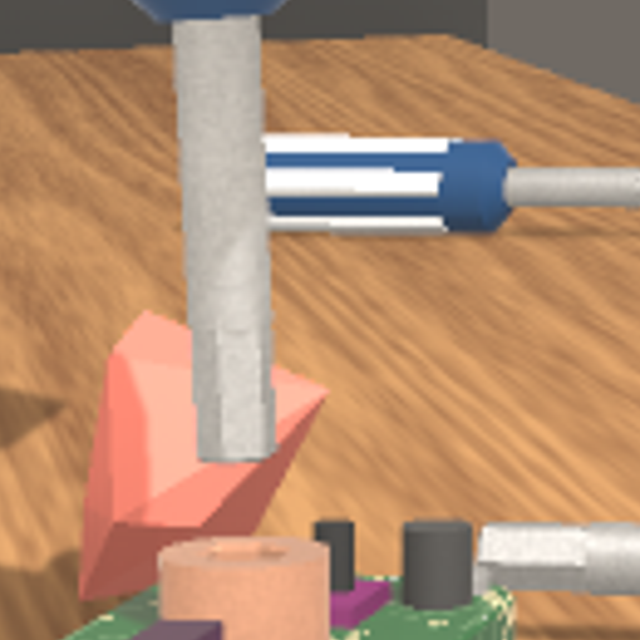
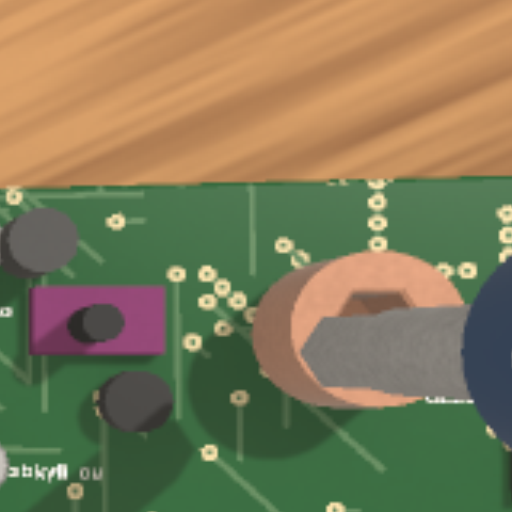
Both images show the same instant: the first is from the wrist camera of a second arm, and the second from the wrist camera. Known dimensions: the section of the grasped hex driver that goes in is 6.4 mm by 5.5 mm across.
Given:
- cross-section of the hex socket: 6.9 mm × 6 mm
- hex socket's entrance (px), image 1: (244, 551)
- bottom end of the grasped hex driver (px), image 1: (236, 459)
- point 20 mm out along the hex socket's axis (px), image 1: (241, 280)
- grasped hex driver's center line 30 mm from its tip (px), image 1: (216, 46)
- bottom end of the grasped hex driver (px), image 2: (341, 352)
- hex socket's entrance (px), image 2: (378, 328)
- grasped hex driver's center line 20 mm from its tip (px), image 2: (473, 352)
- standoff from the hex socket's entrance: 6.0 mm
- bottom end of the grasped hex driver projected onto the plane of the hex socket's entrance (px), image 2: (310, 355)
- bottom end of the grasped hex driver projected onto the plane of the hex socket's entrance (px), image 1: (237, 538)
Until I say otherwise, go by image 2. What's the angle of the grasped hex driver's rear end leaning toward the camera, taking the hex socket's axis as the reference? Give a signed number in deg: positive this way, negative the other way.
+1
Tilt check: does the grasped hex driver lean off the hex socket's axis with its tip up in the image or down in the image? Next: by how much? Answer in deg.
up, 2°
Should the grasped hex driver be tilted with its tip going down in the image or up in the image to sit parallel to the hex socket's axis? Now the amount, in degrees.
down, 2°
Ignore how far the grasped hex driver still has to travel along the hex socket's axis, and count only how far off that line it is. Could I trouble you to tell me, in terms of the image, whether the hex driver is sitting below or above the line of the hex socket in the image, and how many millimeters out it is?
Below, 1.6 mm
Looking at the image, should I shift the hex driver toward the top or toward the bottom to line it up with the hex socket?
Shift it toward the top of the image.
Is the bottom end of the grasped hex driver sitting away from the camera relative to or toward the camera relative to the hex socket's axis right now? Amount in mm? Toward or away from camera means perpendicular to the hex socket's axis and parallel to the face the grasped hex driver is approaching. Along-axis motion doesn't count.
toward, 5.3 mm
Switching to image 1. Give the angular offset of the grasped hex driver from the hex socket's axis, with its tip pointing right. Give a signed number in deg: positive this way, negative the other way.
+2
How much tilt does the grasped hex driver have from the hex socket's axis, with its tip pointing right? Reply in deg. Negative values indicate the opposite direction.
+2
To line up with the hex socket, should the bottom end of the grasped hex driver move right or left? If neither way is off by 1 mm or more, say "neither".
neither
